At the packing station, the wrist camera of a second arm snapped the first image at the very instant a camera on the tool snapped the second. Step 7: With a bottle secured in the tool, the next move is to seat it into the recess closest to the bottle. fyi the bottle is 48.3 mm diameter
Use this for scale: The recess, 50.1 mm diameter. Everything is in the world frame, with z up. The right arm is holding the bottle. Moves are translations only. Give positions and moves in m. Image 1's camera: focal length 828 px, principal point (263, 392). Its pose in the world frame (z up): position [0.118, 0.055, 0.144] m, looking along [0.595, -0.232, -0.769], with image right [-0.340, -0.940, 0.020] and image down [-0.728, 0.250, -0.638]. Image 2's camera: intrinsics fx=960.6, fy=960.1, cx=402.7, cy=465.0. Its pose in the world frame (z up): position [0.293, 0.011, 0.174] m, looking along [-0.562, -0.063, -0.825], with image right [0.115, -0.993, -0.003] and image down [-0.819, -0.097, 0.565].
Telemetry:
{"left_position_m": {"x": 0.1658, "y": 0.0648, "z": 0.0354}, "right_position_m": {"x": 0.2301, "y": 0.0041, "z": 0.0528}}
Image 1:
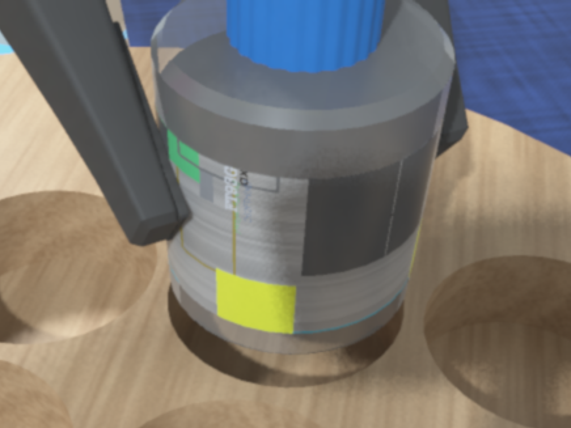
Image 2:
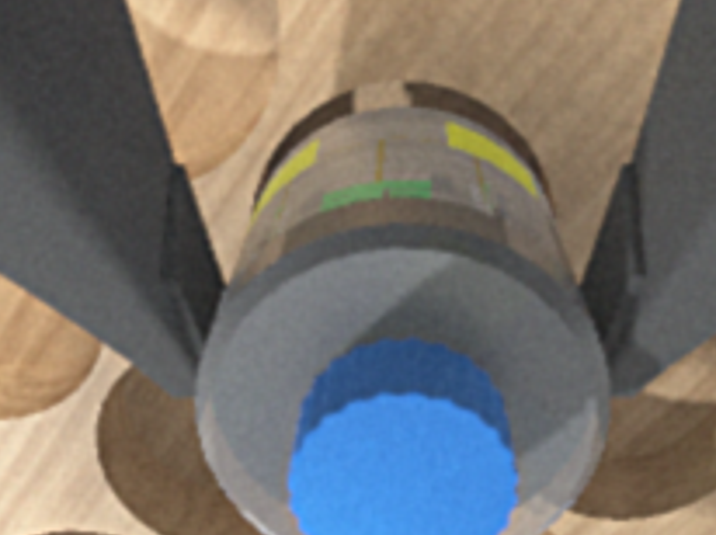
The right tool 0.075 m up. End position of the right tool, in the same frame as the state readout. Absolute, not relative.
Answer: {"x": 0.2301, "y": 0.0041, "z": 0.1278}
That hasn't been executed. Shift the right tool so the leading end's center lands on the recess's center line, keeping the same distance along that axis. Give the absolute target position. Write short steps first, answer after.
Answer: Now at {"x": 0.2301, "y": 0.0041, "z": 0.0528}
Move by {"x": 0.0005, "y": 0.0000, "z": 0.0000}
x: 0.2301 + 0.0005 = 0.2306
y: 0.0041 + 0.0000 = 0.0041
z: 0.0528 + 0.0000 = 0.0528
Answer: {"x": 0.2306, "y": 0.0041, "z": 0.0528}
